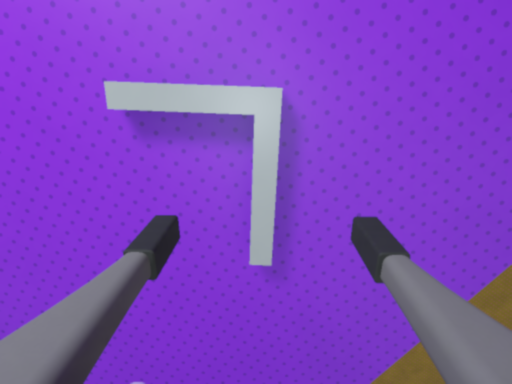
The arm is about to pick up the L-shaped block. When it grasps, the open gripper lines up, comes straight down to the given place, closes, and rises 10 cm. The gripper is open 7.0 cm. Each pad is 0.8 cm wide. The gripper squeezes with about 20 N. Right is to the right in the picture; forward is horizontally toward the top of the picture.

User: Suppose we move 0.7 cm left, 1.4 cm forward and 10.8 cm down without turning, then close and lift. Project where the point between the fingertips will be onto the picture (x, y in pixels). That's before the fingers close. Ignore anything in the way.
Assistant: (255, 145)

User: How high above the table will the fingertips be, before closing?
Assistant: 1.2 cm

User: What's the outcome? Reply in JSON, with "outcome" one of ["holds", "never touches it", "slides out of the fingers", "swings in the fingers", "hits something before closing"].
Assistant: {"outcome": "holds"}

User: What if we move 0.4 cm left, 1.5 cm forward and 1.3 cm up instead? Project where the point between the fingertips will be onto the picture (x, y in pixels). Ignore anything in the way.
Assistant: (252, 205)

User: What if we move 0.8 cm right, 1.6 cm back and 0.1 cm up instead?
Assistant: (282, 263)
